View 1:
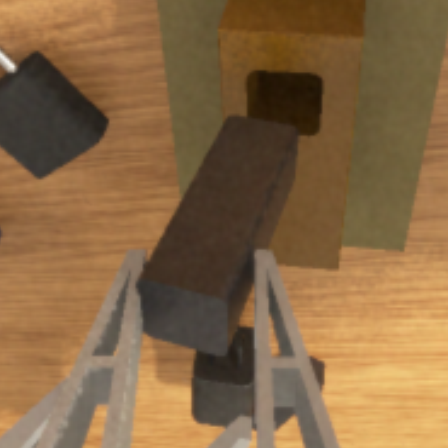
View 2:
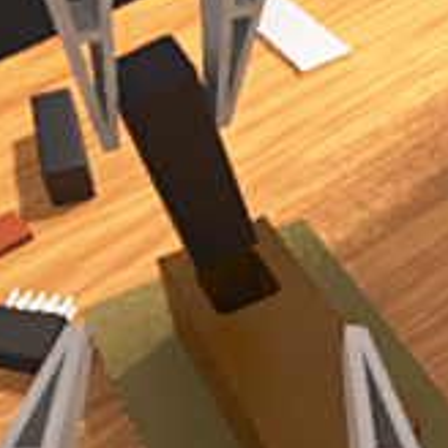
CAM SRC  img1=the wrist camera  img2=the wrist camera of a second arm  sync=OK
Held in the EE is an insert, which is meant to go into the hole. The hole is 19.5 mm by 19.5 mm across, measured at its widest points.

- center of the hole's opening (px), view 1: [283, 104]
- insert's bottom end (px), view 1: [261, 150]
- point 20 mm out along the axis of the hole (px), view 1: [275, 153]
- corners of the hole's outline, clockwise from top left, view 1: [245, 69], [324, 73], [319, 137], [247, 132]
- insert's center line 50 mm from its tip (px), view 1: [188, 305]
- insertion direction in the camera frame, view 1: [0.15, -0.71, 0.69]
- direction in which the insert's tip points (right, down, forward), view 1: [0.30, -0.67, 0.68]
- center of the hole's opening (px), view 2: [237, 281]
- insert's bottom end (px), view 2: [216, 236]
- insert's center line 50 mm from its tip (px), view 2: [152, 82]
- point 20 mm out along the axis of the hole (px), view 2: [228, 229]
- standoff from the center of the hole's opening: 19 mm
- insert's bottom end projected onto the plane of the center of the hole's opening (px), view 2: [225, 285]
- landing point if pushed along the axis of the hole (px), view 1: [270, 103]
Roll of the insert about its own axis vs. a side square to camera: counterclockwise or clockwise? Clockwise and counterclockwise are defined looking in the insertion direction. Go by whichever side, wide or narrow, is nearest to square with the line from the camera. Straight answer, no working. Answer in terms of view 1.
counterclockwise
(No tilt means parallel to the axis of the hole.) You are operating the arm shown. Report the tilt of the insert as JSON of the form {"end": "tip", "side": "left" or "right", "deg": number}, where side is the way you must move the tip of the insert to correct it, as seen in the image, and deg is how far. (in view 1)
{"end": "tip", "side": "left", "deg": 9.0}
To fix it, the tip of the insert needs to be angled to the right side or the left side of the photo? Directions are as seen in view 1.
It needs to be angled to the left side.
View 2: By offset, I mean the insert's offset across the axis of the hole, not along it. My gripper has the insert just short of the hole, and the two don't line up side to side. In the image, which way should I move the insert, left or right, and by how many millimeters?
Right, 3 mm
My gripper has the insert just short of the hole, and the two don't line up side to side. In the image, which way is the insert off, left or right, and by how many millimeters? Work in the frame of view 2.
Left, 3 mm
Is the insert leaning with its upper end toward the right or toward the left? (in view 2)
Its upper end is leaning toward the left.
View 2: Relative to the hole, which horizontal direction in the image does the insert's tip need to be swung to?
Left
